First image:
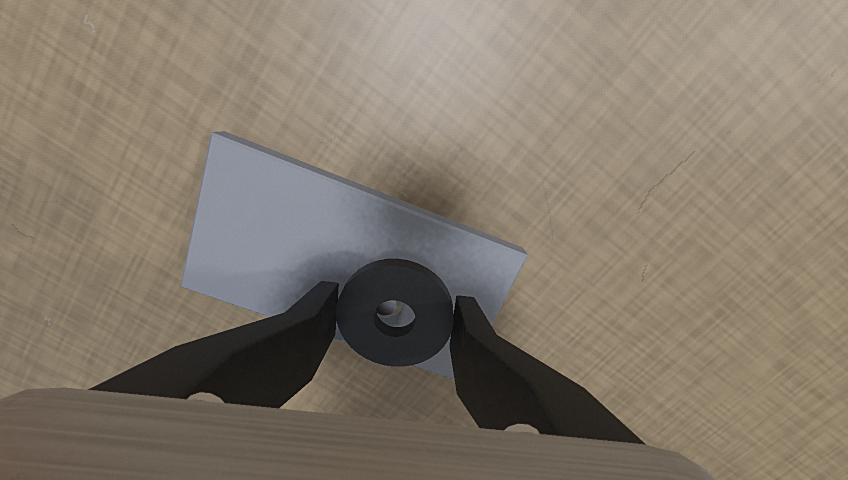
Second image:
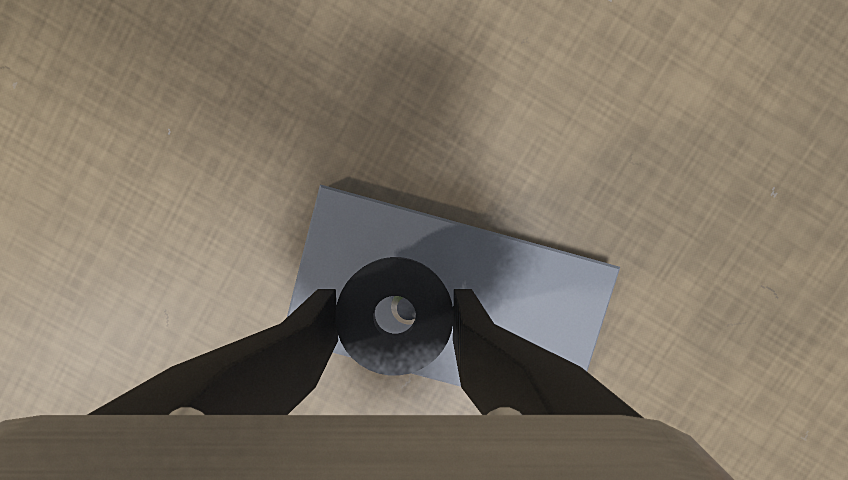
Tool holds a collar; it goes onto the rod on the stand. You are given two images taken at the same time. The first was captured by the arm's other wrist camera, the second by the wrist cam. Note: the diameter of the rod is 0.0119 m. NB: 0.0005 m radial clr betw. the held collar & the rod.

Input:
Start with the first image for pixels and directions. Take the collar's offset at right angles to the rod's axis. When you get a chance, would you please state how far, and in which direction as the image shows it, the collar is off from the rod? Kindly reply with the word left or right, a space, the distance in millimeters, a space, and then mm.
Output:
right 4 mm

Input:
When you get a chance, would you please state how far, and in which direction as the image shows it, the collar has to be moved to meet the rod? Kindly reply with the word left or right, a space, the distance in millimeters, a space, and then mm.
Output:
left 4 mm

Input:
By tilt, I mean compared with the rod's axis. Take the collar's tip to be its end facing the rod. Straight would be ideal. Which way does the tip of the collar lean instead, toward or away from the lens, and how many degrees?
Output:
Toward the lens, 3°

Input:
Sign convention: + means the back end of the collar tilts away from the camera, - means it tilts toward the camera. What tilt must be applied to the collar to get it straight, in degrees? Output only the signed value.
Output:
-3

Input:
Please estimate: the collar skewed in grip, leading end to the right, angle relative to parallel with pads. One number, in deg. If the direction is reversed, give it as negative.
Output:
2

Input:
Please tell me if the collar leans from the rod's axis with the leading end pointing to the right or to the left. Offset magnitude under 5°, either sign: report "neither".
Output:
neither

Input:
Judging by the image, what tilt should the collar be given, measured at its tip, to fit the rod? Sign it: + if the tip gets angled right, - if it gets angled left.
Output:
-2°

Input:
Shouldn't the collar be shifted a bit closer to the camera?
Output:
No

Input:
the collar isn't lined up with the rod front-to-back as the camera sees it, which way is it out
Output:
forward, toward the camera
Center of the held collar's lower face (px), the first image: [396, 309]
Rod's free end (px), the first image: [384, 304]
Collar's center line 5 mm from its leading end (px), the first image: [394, 318]
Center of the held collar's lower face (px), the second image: [395, 313]
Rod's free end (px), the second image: [408, 308]
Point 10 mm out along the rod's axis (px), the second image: [407, 317]
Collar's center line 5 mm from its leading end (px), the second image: [394, 316]
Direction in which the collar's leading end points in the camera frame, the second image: [-0.04, -0.03, 1.00]
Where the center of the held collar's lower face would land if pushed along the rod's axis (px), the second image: [396, 310]
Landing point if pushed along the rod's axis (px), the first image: [397, 304]
